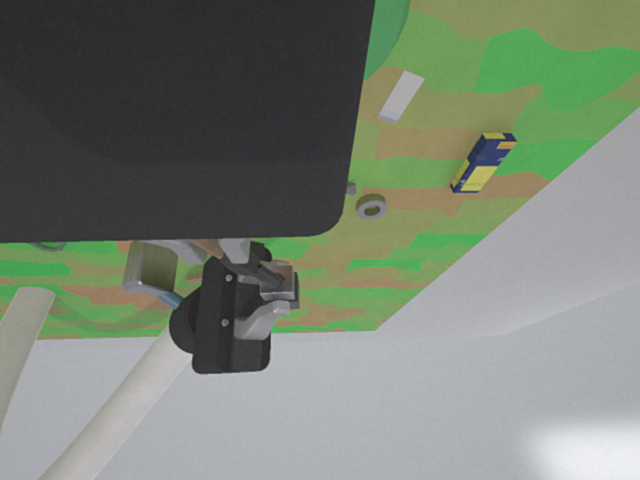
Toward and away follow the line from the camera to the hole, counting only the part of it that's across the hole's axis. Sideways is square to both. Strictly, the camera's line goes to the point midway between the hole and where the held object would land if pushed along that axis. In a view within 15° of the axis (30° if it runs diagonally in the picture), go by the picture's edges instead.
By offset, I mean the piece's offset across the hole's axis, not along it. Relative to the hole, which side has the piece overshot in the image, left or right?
Left

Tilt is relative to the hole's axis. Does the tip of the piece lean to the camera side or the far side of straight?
It leans to the camera side, by 17°.

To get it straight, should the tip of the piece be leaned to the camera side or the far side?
Lean it 17° to the far side.

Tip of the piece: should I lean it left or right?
Left.

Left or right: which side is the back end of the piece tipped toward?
Left

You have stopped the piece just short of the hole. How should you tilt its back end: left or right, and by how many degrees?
Right, 19°

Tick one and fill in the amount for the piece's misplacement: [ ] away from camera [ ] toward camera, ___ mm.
Toward camera, 3.4 mm

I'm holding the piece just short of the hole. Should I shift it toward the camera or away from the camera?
I should shift it away from the camera.

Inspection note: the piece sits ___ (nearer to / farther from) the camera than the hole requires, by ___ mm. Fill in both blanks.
Nearer to, 3.4 mm
